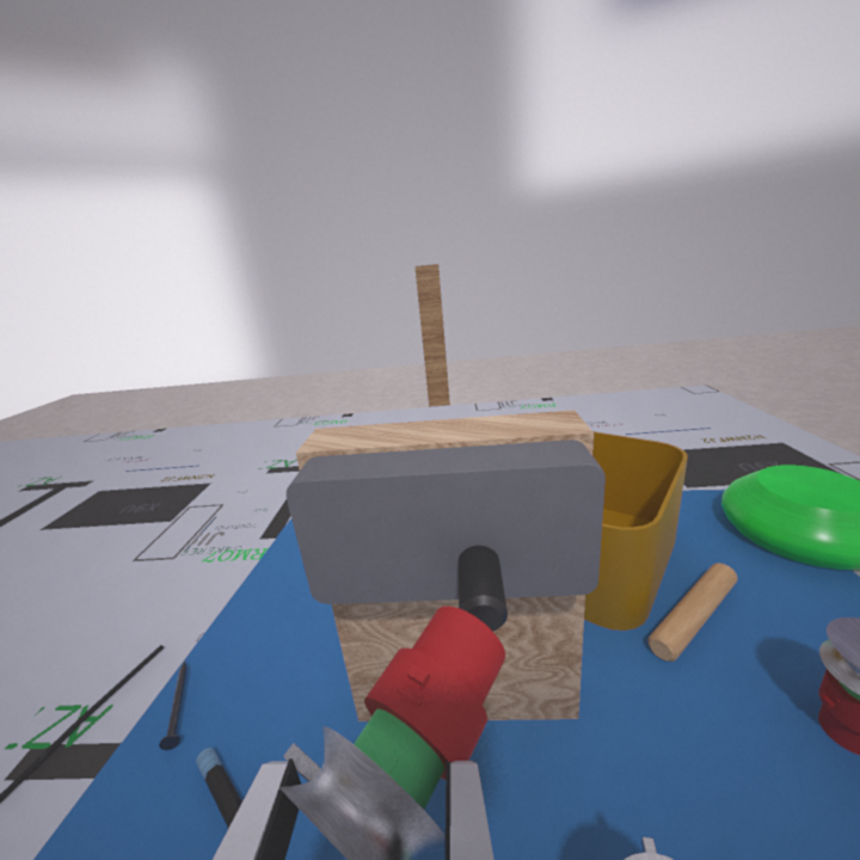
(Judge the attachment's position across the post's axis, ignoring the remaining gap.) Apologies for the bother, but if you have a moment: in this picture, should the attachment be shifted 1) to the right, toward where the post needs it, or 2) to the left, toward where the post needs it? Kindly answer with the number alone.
1
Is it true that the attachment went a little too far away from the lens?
No
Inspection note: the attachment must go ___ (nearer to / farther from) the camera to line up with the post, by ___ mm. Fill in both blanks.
Farther from, 5.2 mm
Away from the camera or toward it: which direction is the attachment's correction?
Away from the camera.
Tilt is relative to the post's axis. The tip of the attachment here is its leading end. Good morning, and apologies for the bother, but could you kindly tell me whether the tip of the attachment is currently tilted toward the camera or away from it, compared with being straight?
Toward
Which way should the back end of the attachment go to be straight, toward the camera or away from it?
Toward the camera, by 14°.
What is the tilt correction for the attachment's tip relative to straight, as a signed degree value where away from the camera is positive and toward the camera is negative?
+14°
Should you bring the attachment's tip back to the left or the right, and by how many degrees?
The left, 32°
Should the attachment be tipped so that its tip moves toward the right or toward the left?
Its tip should move toward the left.
